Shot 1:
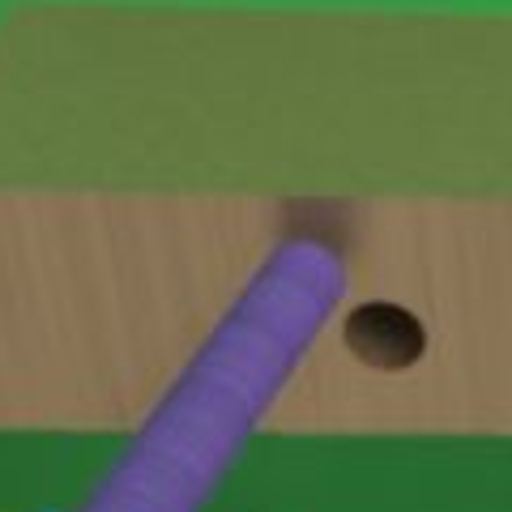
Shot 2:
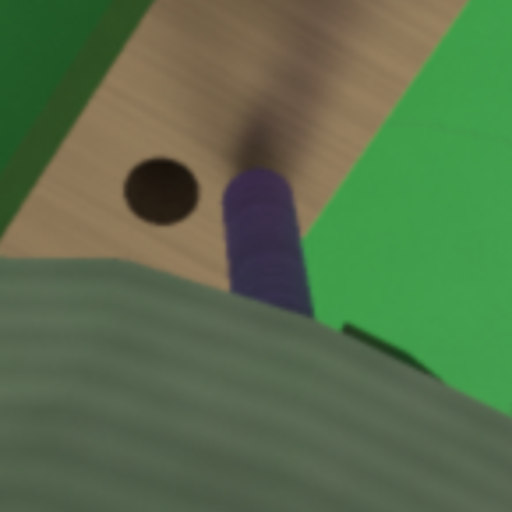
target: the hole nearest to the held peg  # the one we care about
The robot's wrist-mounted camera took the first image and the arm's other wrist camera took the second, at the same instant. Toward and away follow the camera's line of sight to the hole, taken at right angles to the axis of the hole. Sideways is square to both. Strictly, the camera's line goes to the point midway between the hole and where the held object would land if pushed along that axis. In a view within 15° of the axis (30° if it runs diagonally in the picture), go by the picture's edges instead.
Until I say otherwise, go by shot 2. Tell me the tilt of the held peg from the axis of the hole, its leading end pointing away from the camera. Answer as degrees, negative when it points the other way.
+4

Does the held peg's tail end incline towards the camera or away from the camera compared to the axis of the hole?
towards
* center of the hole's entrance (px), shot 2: (161, 191)
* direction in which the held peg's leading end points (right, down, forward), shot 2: [-0.14, -0.27, 0.95]
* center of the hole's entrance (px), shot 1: (384, 336)
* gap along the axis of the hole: 2.0 mm
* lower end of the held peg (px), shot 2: (257, 200)
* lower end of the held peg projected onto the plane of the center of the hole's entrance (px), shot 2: (259, 187)
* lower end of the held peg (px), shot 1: (307, 274)
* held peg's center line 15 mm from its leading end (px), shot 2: (270, 291)

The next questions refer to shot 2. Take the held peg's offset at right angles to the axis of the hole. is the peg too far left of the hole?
no

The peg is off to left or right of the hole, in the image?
Right
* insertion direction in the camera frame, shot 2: [-0.02, -0.32, 0.95]

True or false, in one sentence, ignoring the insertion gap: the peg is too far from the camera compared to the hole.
False, it is not too far from the camera.

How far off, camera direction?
1.9 mm too close to the camera.
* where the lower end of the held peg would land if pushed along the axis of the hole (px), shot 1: (312, 260)
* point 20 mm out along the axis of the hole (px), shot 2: (128, 327)
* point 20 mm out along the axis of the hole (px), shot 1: (340, 489)
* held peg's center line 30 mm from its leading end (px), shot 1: (162, 479)

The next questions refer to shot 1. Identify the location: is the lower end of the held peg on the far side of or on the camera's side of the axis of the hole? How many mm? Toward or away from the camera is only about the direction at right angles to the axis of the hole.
camera's side, 4.3 mm

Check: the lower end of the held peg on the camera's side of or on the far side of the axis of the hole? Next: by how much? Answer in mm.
camera's side, 4.3 mm

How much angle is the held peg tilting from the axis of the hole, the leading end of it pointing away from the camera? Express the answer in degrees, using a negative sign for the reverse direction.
+2

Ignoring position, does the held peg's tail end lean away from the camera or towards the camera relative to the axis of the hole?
towards
